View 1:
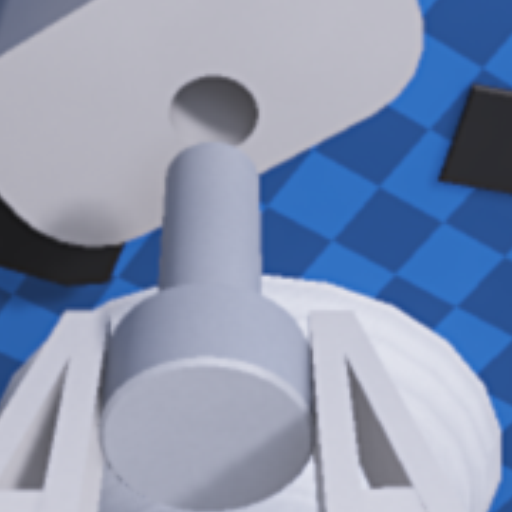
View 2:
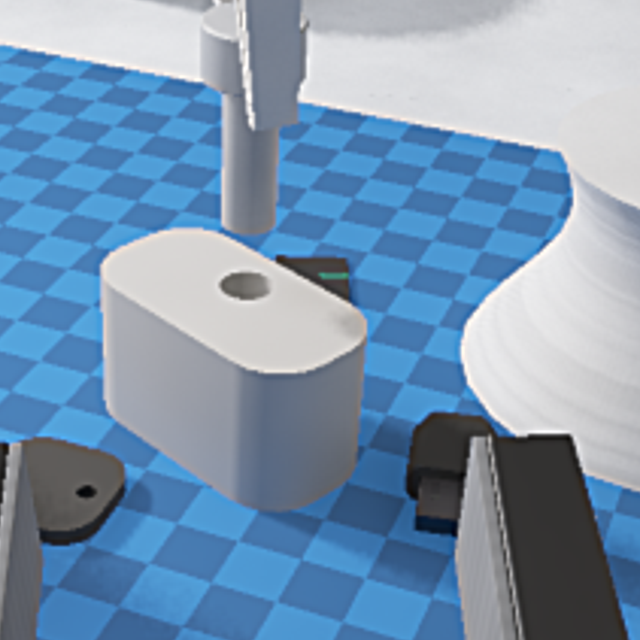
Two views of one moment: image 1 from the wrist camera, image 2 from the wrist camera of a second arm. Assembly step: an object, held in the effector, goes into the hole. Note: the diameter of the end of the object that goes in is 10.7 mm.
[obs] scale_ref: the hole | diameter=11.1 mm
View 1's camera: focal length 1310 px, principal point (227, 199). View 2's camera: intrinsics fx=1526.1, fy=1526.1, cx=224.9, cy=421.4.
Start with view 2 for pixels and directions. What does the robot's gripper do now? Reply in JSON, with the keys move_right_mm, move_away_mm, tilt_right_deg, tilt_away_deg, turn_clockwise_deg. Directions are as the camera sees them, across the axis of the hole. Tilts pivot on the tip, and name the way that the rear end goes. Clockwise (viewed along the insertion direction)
{"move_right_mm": 0.0, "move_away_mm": 0.0, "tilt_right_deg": 0, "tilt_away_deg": 0, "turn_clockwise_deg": 0}
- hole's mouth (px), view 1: (213, 114)
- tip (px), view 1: (211, 181)
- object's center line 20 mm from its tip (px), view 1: (209, 292)
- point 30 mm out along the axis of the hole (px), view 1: (210, 265)
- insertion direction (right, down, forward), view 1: [0.00, -0.58, 0.81]
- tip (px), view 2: (248, 221)
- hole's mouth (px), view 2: (246, 285)
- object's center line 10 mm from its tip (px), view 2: (249, 175)
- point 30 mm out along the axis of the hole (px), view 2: (250, 148)
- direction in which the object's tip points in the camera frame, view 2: [-0.02, 0.81, 0.59]
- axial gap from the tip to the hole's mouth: 14.5 mm
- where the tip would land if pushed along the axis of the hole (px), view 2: (246, 285)
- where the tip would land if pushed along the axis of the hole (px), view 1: (213, 114)
